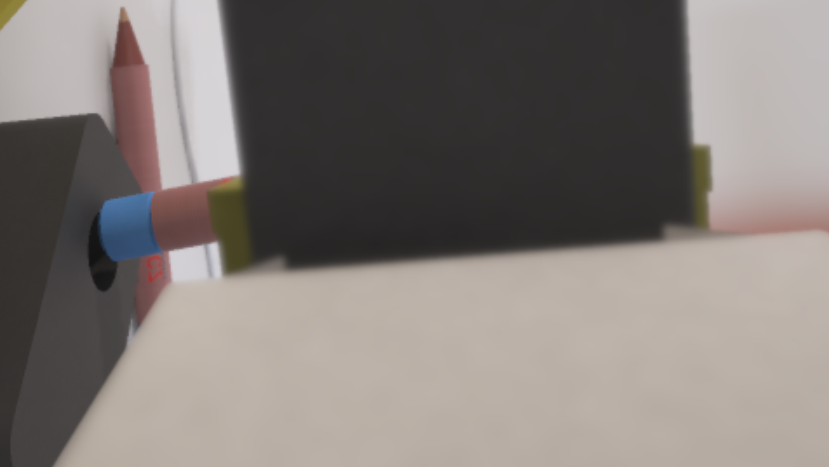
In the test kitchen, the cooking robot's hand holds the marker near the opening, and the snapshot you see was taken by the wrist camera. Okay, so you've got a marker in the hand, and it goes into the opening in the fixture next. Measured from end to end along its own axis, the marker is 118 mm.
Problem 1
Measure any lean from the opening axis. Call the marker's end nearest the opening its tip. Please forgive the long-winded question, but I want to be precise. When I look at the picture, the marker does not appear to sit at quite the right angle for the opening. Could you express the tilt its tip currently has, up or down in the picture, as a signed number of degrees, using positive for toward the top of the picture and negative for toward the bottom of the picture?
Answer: -6°
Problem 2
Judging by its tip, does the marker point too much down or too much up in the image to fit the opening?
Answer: down
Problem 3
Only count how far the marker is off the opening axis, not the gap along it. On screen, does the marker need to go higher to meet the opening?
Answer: No
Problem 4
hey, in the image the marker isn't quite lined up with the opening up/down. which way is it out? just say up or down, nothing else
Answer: up
